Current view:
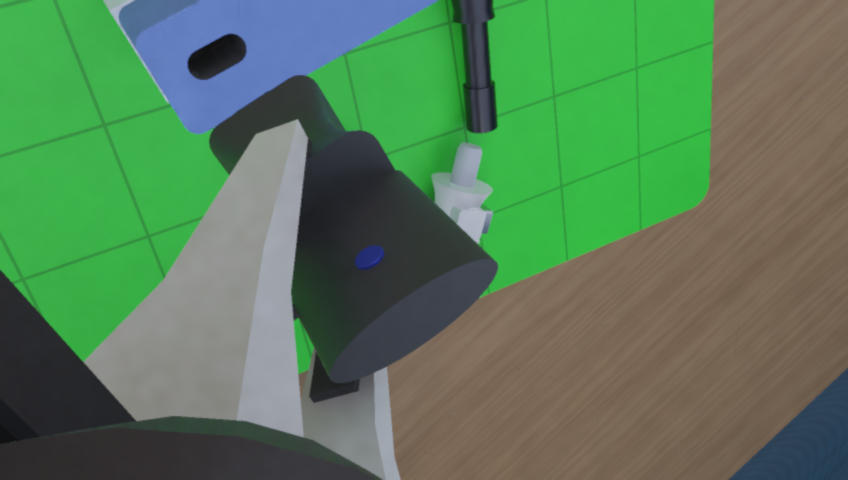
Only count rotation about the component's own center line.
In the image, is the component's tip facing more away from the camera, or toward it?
Away

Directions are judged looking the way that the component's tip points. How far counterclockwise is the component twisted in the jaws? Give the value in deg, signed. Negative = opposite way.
+4.6

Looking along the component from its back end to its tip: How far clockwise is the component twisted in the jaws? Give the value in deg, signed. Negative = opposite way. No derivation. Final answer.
-4.6
